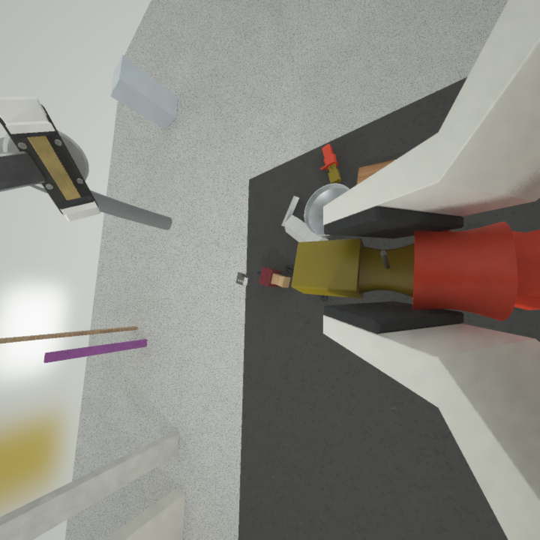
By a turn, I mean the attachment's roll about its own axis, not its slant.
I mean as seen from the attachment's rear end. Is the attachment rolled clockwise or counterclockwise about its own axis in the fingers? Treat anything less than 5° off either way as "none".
clockwise
